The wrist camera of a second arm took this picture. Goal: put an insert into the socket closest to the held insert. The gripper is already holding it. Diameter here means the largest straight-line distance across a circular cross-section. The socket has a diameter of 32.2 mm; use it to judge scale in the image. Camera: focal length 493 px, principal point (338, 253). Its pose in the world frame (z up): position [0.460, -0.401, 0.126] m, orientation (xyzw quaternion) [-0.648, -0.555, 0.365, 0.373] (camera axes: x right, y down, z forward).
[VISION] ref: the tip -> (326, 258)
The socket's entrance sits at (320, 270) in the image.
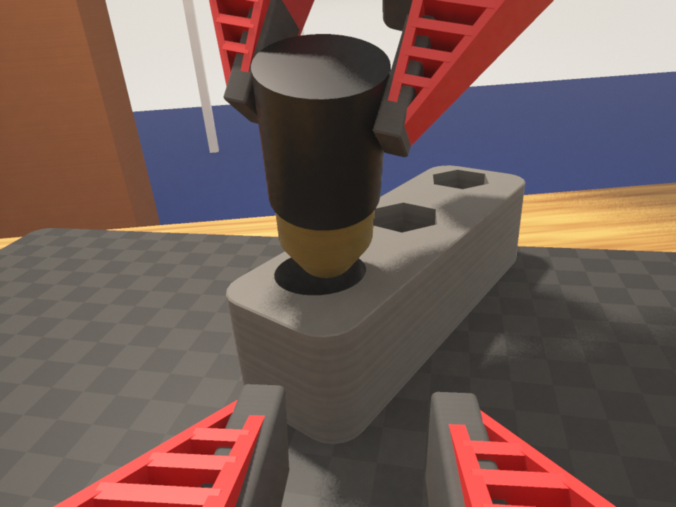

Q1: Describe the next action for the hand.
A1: Tilt the insert's back end 20 degrees away from the viewer, pivoting on its tip. Shift the insert 2.6 mm to the left and 3.0 mm toward the viewer. Then push it straight in.
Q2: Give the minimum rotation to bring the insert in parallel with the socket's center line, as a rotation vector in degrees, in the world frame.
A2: [1, -20, 0]
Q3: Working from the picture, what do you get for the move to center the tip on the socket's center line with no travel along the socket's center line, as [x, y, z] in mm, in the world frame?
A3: [2.8, -2.7, 0.0]
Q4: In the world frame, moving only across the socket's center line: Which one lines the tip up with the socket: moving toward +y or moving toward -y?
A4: -y
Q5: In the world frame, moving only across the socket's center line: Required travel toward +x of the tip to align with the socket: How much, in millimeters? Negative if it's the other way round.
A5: 2.8
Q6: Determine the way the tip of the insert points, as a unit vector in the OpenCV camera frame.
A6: [0.00, 0.68, 0.73]
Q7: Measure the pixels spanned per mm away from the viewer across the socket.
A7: 1.4
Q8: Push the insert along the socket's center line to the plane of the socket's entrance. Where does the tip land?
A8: (326, 266)
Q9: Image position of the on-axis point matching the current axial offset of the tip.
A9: (319, 262)
